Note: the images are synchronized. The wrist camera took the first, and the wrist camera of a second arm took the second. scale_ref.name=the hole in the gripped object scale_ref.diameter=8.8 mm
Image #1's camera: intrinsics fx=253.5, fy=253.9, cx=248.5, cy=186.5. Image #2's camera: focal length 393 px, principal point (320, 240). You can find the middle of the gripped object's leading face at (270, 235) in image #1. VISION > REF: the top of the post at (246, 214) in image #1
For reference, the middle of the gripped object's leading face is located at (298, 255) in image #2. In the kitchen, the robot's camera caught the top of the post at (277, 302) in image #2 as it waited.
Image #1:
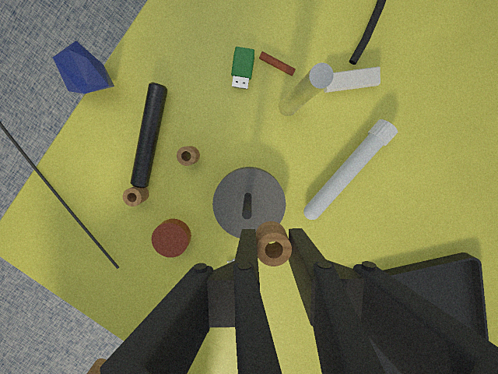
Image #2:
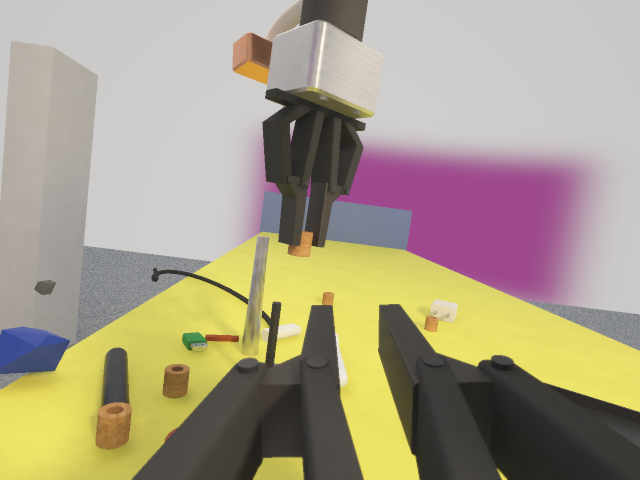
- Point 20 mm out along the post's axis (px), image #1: (246, 224)
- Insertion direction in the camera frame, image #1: [0.01, -0.18, 0.98]
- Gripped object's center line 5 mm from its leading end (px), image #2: (299, 248)
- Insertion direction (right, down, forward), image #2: [-0.13, 0.99, 0.08]
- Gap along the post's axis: 36.2 mm
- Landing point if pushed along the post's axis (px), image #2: (292, 302)
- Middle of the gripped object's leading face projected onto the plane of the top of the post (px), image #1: (266, 216)

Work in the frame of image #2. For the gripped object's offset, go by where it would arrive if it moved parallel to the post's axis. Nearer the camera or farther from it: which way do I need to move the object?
Nearer the camera.

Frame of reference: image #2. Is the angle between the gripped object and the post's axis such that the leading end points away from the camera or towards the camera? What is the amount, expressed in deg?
0 degrees

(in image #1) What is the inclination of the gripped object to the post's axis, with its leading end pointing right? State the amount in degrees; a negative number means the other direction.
-1
